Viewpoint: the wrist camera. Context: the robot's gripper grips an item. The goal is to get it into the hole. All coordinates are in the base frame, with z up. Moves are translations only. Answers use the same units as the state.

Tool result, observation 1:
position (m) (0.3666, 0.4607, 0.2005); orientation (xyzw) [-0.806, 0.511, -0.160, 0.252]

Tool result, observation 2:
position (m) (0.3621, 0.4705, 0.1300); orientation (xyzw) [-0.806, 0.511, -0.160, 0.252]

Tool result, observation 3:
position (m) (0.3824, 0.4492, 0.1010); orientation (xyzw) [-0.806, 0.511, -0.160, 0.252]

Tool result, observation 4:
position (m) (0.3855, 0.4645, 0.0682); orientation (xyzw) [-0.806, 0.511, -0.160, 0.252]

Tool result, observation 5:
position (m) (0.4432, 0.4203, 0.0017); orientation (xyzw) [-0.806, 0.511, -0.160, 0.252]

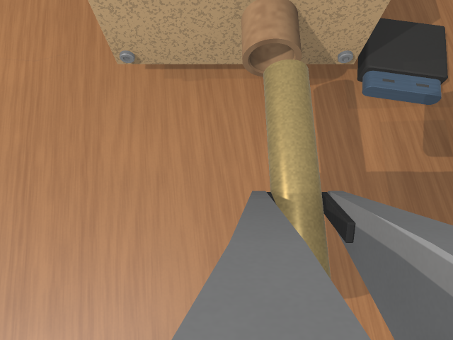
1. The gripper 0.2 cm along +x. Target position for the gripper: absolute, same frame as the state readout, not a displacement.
(0.4452, 0.4203, 0.0017)
